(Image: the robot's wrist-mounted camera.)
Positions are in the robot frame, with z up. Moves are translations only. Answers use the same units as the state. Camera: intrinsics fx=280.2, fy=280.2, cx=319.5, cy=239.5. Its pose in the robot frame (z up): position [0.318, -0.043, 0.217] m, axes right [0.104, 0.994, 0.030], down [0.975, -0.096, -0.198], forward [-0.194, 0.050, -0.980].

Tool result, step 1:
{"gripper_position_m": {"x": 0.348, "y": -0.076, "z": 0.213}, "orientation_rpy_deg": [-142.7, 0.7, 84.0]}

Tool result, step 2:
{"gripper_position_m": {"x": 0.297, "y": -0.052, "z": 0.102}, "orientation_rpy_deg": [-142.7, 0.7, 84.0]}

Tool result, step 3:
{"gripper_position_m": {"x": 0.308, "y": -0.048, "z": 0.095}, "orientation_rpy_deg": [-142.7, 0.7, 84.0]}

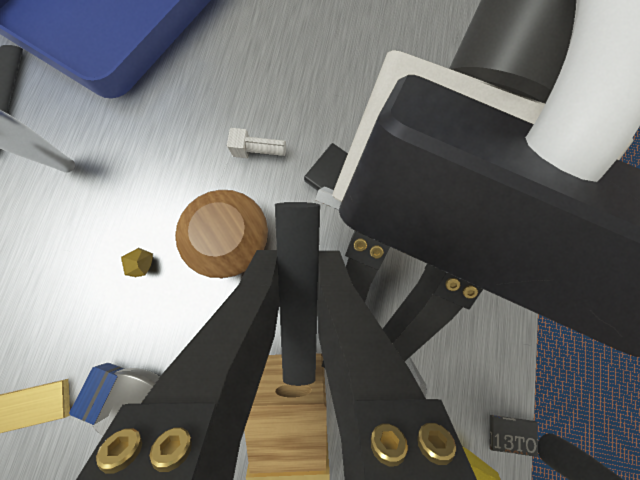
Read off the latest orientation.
[-142.7, 0.7, 84.0]
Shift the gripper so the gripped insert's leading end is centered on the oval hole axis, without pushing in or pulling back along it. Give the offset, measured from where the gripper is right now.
{"x": 0.001, "y": -0.003, "z": 0.002}
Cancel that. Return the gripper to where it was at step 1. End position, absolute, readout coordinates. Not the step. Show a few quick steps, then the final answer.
Now at {"x": 0.308, "y": -0.048, "z": 0.095}
Move by {"x": 0.040, "y": -0.028, "z": 0.118}
x: 0.308 + 0.040 = 0.348
y: -0.048 - 0.028 = -0.076
z: 0.095 + 0.118 = 0.213
Final answer: {"x": 0.348, "y": -0.076, "z": 0.213}
